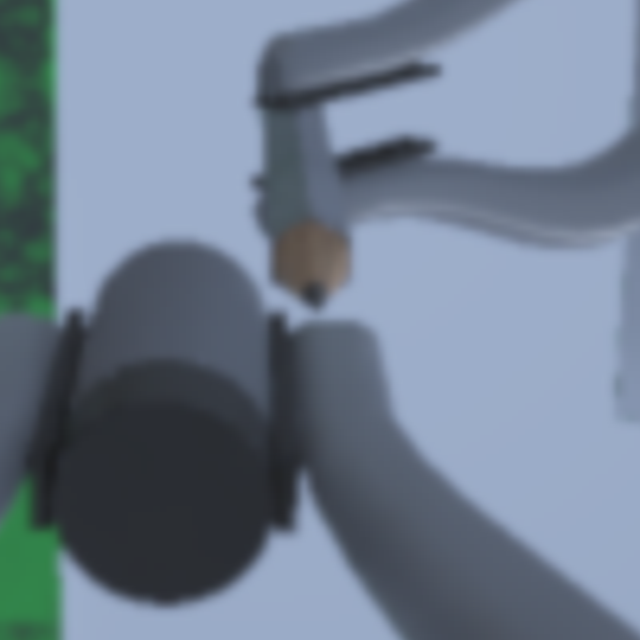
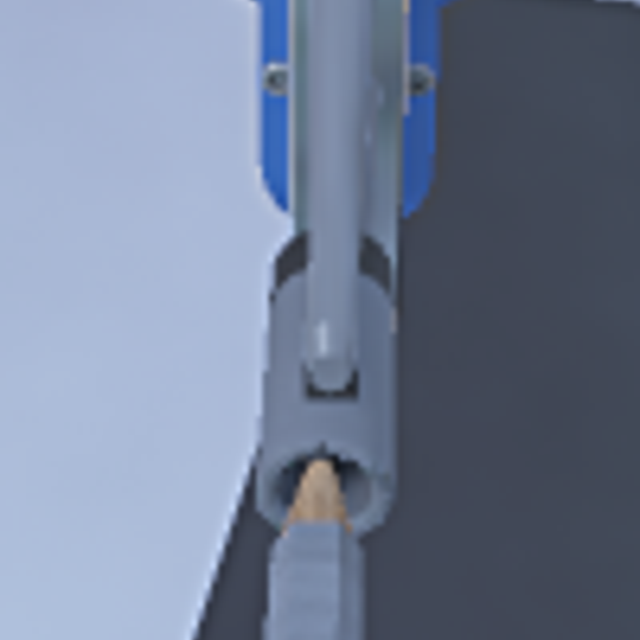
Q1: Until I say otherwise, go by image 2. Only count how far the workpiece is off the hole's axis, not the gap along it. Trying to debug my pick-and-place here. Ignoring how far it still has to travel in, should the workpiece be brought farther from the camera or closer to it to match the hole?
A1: Farther
